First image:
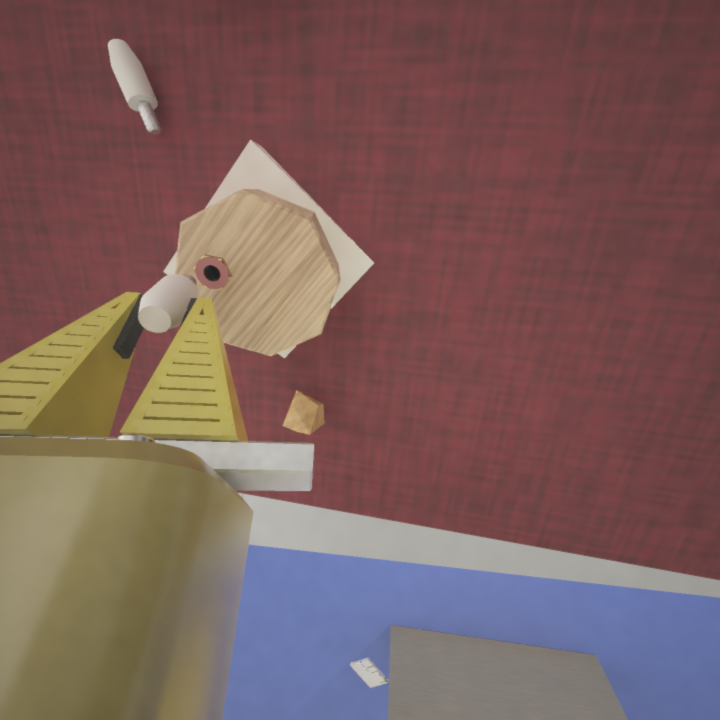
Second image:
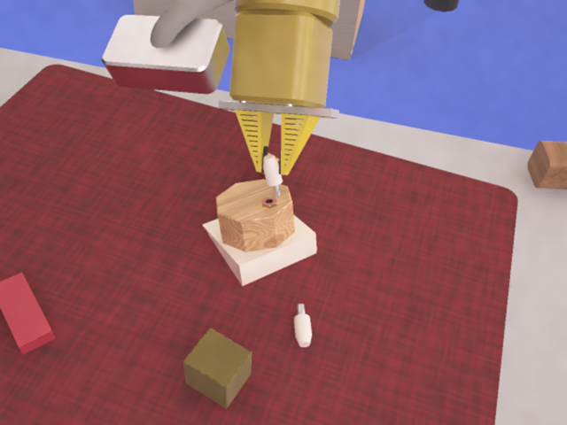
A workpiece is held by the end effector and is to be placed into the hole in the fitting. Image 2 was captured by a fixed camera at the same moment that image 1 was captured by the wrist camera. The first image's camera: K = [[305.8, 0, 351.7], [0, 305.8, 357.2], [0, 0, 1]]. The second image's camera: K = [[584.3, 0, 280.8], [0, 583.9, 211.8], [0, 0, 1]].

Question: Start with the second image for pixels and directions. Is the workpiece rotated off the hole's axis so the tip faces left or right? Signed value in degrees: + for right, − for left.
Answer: 6
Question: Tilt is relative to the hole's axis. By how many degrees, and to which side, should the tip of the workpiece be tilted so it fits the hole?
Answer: 6° to the left
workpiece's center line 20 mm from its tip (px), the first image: [169, 302]
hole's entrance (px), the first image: [212, 273]
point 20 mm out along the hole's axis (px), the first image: [189, 290]
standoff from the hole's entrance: 4.7 mm
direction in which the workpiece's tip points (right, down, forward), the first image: [-0.18, -0.51, 0.84]
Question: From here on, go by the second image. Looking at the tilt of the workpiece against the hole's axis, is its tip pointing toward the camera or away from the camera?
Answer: toward
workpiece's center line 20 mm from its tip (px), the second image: [272, 171]
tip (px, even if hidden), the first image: [188, 281]
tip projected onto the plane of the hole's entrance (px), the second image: [278, 200]
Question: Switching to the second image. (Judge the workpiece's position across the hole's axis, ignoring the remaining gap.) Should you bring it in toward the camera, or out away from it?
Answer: Out away from it
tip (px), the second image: [277, 195]
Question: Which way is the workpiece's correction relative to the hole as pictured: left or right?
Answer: Left
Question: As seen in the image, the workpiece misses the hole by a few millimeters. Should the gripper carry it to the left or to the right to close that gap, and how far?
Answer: To the left, 6.6 mm
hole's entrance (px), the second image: [269, 201]
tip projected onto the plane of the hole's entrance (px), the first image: [194, 277]
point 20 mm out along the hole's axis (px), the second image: [266, 178]
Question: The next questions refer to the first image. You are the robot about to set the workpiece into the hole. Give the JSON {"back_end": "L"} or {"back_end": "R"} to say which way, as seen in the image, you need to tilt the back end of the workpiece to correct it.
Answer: {"back_end": "L"}
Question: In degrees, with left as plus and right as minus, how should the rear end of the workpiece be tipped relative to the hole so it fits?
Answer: +7°
